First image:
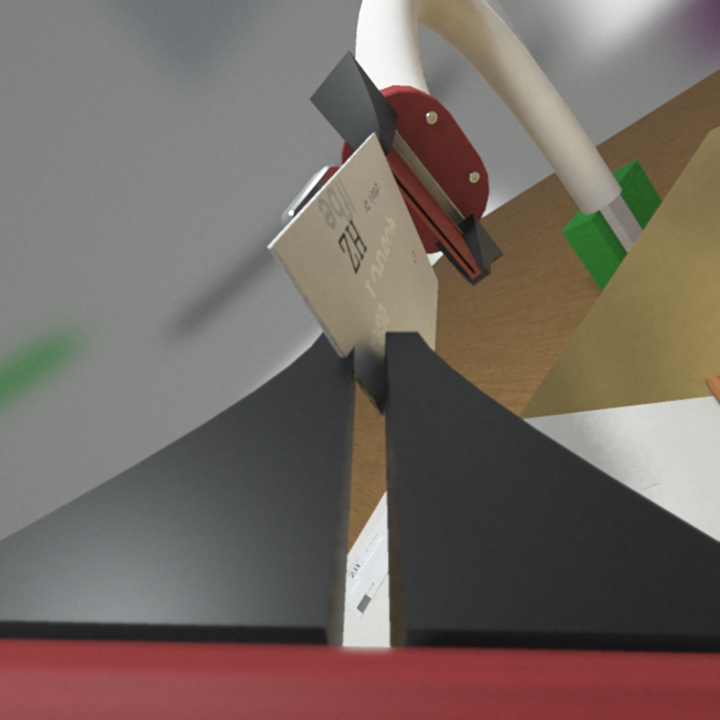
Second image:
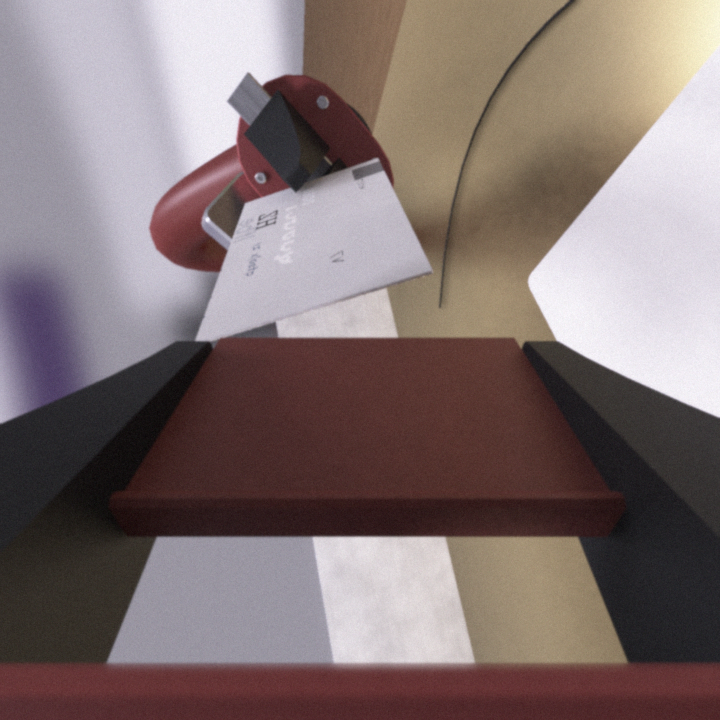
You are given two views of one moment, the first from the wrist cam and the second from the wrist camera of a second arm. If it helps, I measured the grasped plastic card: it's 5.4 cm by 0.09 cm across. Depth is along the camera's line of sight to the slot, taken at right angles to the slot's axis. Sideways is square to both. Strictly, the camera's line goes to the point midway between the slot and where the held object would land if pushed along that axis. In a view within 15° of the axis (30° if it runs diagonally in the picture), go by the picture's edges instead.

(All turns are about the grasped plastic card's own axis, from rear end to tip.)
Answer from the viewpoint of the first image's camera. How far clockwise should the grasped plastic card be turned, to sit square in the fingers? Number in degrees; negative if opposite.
28

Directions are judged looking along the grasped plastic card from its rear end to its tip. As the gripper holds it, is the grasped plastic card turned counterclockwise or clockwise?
Counterclockwise

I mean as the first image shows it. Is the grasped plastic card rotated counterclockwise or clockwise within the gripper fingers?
Counterclockwise

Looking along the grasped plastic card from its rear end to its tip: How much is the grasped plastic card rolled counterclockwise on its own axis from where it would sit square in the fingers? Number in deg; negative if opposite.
28
